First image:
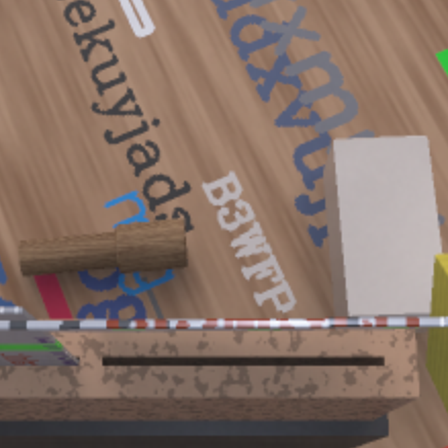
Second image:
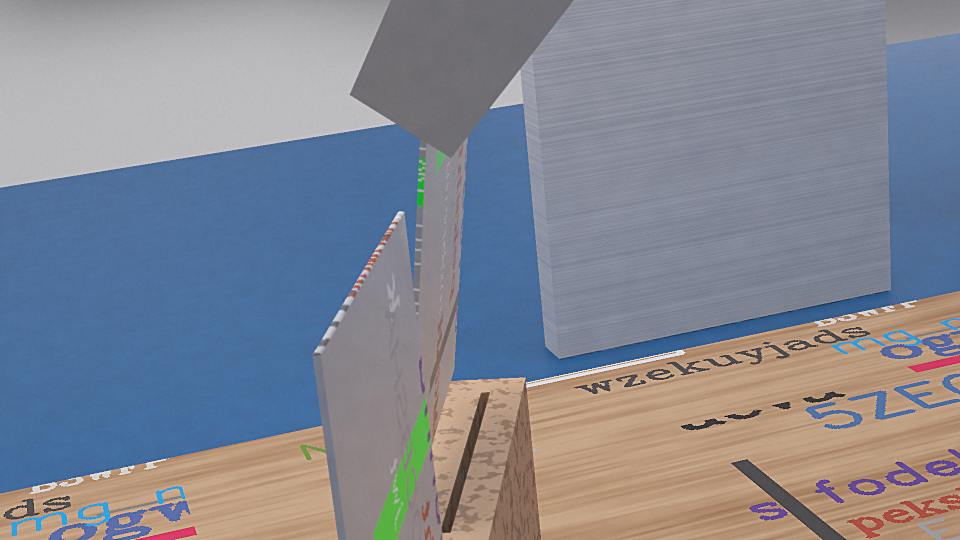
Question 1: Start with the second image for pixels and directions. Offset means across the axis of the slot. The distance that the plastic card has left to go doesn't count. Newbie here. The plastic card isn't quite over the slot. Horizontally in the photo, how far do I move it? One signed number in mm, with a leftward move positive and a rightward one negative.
-6 mm
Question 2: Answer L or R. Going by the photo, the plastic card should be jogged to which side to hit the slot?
R
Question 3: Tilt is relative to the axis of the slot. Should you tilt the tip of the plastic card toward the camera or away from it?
toward
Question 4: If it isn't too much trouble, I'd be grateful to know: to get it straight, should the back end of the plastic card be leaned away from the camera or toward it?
Away
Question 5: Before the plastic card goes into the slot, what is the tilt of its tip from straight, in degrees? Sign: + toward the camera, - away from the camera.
-6°
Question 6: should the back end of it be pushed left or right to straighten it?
left
